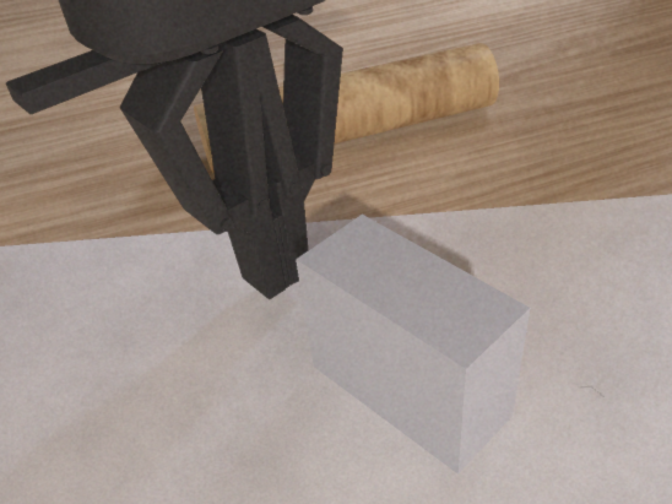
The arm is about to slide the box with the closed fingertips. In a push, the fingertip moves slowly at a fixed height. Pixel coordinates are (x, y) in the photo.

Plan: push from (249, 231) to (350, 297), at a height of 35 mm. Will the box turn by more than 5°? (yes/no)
no
